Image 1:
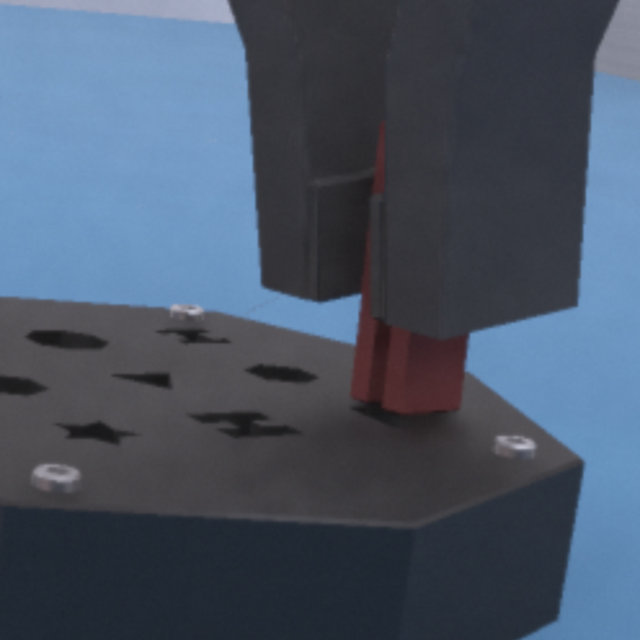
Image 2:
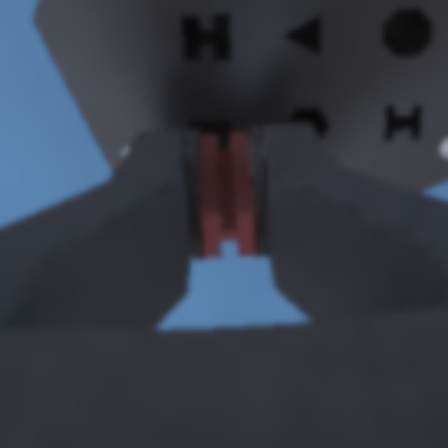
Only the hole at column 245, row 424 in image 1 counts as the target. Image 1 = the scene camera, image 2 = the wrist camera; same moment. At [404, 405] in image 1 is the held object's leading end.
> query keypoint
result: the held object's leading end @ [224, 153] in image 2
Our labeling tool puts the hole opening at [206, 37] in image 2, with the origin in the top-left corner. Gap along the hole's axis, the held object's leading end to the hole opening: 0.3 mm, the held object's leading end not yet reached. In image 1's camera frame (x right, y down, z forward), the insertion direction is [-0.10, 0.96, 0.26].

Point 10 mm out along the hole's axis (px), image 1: [256, 336]
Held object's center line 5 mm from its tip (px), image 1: [409, 364]
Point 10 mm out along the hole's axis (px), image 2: [204, 53]
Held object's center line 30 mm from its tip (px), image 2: [228, 227]
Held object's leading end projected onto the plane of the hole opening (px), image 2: [224, 152]
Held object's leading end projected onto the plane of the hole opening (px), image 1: [404, 408]

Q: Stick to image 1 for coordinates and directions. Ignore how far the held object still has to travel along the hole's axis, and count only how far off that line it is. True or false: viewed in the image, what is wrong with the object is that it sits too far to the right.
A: True

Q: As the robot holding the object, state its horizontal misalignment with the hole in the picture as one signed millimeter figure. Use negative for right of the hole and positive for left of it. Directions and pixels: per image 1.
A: -17.7 mm

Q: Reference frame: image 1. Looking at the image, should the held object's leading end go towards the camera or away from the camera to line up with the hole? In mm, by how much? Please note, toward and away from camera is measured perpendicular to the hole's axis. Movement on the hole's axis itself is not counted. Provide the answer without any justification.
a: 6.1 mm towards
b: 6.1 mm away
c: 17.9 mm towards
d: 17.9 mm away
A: c

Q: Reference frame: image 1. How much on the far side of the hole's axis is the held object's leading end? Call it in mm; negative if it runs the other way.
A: 17.9
